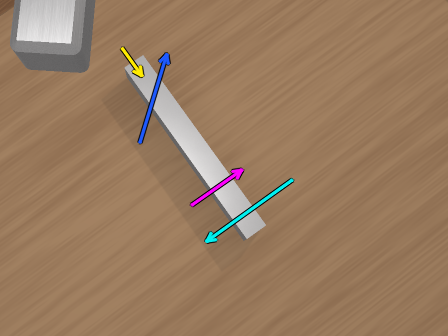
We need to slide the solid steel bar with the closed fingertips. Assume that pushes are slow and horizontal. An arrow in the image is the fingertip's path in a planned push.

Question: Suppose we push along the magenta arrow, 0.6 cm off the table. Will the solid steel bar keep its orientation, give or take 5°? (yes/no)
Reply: no

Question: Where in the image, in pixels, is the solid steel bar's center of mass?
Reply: (193, 148)

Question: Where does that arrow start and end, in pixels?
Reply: From (192, 204) to (241, 170)
